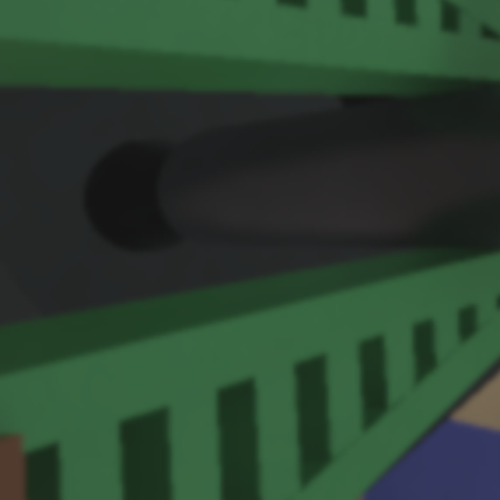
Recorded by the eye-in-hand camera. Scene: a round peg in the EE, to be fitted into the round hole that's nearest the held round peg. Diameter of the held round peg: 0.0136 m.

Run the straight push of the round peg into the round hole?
Yes. It's lined up and straight, so slide it straight in.
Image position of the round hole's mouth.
[149, 194]
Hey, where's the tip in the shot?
[217, 187]
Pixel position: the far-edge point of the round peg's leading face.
[261, 184]
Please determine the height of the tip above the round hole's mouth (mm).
21
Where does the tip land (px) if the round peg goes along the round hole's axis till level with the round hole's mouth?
[150, 192]
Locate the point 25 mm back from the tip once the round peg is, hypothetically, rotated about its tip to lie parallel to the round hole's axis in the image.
[315, 179]
